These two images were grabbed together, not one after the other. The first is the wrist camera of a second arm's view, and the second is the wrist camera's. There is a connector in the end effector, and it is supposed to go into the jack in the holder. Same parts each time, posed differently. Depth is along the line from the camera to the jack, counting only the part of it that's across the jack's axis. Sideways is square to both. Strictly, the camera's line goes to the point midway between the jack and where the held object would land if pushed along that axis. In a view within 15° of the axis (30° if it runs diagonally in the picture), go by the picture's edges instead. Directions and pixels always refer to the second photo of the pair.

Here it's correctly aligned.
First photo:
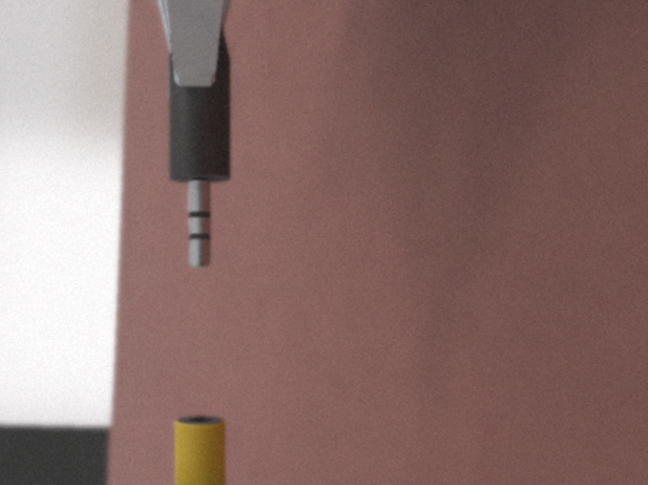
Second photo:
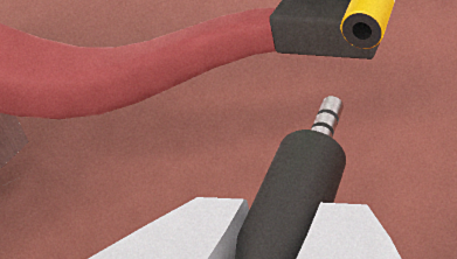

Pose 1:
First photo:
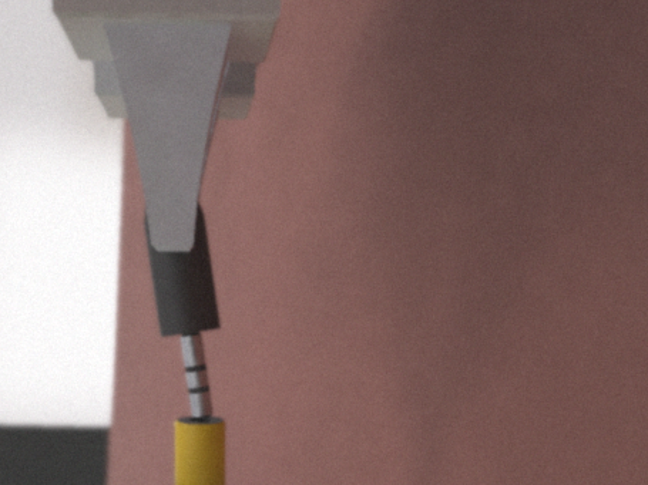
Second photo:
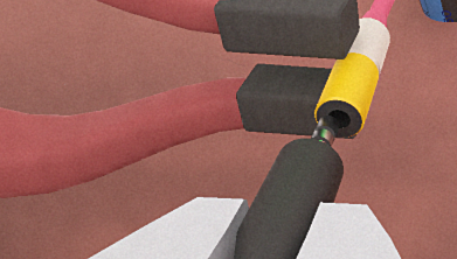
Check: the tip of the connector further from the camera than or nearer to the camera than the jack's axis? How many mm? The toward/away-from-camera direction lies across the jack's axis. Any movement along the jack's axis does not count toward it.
further, 1.0 mm

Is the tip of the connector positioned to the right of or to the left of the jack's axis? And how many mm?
left, 1.2 mm

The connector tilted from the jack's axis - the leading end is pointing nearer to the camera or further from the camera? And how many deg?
further, 8°

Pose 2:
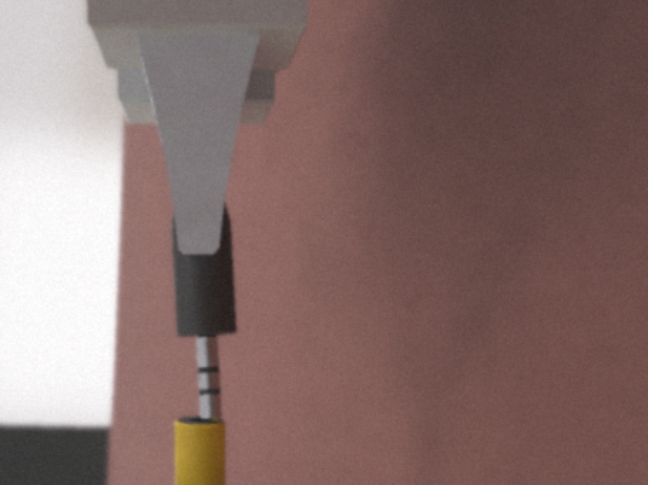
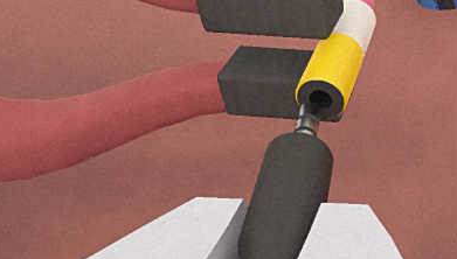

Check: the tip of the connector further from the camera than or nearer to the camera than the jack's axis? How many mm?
further, 2.4 mm

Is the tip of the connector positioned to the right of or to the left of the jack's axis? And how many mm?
left, 0.8 mm

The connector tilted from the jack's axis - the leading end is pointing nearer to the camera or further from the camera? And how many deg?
further, 6°

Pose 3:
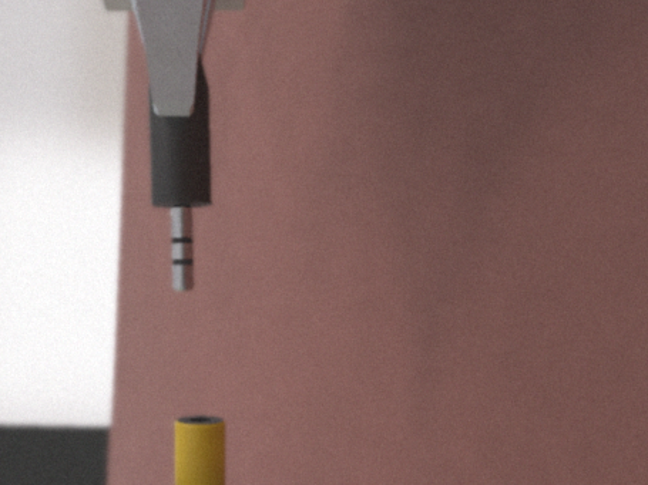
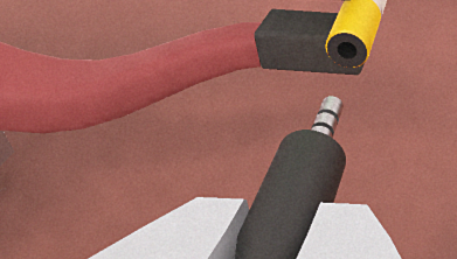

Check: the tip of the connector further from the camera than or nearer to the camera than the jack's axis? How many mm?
nearer, 3.3 mm

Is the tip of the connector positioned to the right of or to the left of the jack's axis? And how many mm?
right, 1.0 mm

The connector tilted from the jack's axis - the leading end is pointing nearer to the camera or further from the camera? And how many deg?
further, 1°
